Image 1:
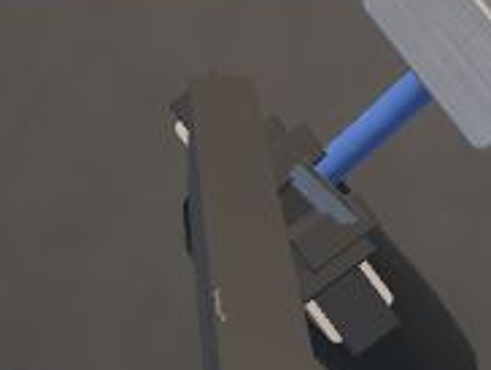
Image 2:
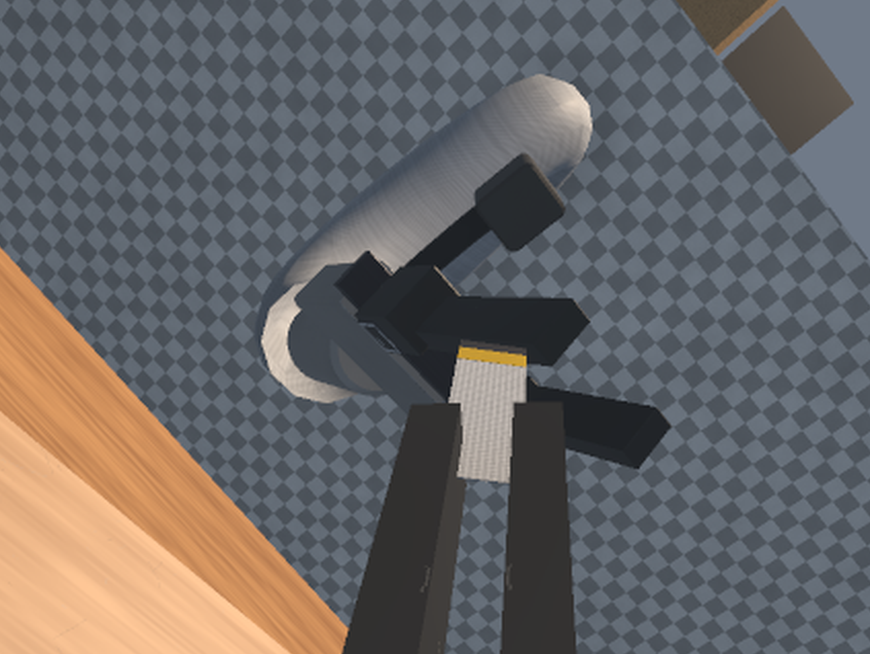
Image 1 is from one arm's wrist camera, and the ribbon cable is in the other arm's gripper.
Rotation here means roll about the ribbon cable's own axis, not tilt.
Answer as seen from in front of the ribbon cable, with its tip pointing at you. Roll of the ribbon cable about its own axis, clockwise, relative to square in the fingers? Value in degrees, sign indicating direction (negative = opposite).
-9
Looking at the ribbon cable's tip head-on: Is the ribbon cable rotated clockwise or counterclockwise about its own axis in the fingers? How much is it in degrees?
9° counterclockwise
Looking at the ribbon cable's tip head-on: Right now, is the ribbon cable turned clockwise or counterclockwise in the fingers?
counterclockwise
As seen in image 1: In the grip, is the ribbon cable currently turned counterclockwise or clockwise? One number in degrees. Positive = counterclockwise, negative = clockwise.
9
